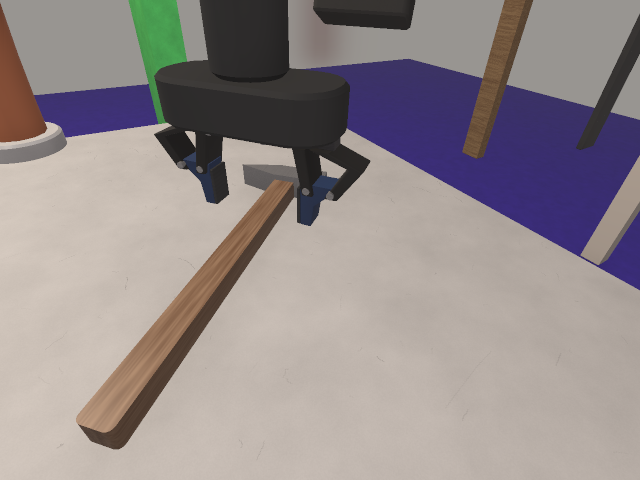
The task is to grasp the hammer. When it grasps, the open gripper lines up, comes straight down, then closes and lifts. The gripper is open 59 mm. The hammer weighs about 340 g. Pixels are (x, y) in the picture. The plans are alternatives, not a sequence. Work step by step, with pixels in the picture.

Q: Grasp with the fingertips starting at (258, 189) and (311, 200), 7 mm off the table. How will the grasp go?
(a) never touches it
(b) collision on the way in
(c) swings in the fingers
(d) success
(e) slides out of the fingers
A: Way in: clear.
The fingers overlap it by 10 mm from their tips.
Width at the pads: 21 mm
Once gripped, the pads press on it head-on.
Weight: about 340 g
Center of mass: (282, 191), 2 mm horizontally from the middle of where it's gripped
The pads can hold that.
Answer: d

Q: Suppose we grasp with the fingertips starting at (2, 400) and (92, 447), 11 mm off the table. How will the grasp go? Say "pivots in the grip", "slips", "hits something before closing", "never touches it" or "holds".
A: Way in: a finger hits the hammer at (103, 428).
Answer: hits something before closing

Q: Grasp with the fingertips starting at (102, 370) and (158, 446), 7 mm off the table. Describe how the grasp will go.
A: Way in: clear.
The fingers overlap it by 10 mm from their tips.
Width at the pads: 29 mm
Once gripped, the pads press on it about 25° from head-on.
Weight: about 340 g
Center of mass: (282, 191), 225 mm horizontally from the middle of where it's gripped
That's more twist than the pads can resist.
Answer: It swings in the fingers, since they grip too far from its center of mass.

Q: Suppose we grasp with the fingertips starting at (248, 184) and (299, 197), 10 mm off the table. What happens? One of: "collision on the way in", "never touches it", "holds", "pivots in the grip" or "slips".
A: Way in: clear.
The fingers overlap it by 7 mm from their tips.
Width at the pads: 21 mm
Once gripped, the pads press on it about 5° from head-on.
Weight: about 340 g
Center of mass: (282, 191), 2 mm horizontally from the middle of where it's gripped
The pads can hold that.
Answer: holds
